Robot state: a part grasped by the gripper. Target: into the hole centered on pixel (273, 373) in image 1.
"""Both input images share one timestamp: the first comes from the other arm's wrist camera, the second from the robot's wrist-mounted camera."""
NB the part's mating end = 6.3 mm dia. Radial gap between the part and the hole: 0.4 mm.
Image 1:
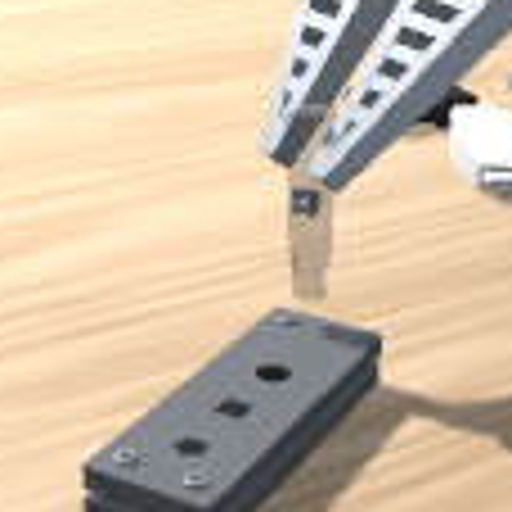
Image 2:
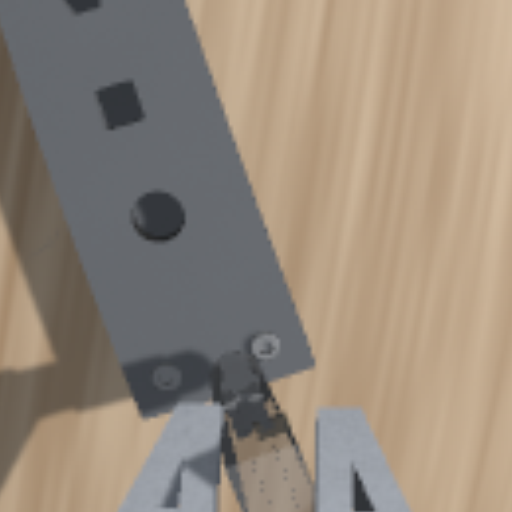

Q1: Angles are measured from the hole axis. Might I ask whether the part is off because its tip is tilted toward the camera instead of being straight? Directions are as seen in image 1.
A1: Yes
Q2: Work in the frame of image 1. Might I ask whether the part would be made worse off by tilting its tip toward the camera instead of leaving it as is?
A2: Yes
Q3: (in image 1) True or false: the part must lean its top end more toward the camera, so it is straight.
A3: True
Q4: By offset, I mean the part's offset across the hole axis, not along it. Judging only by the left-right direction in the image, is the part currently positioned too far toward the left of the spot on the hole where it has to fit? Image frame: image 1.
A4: No
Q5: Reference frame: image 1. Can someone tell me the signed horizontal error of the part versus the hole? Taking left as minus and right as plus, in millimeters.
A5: +6.4 mm
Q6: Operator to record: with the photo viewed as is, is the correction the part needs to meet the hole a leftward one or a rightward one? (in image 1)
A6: Leftward
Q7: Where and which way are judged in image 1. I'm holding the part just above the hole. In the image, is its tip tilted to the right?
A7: Yes
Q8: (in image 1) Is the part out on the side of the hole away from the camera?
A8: Yes
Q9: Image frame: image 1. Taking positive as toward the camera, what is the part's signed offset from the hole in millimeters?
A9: -21.9 mm
